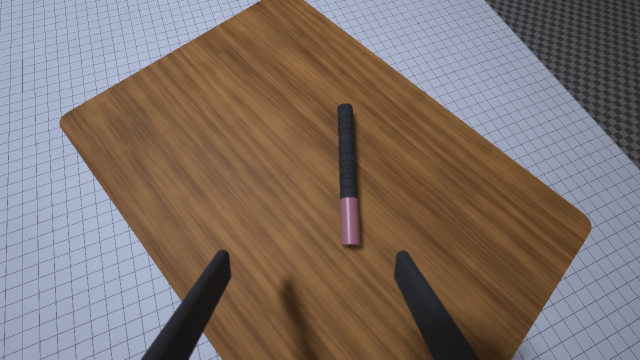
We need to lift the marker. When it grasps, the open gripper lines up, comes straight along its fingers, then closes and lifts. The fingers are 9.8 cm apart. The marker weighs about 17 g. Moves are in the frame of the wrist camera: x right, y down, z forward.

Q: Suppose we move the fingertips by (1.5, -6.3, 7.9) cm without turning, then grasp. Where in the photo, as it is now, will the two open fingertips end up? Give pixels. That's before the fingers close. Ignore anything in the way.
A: (279, 165) and (383, 167)

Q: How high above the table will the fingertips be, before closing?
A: 1.3 cm

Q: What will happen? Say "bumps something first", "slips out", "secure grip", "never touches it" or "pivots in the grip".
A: secure grip

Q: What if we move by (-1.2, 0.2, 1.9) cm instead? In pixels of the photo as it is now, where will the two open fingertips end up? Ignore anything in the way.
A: (224, 256) and (368, 257)

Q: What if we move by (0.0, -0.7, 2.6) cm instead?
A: (245, 240) and (382, 240)
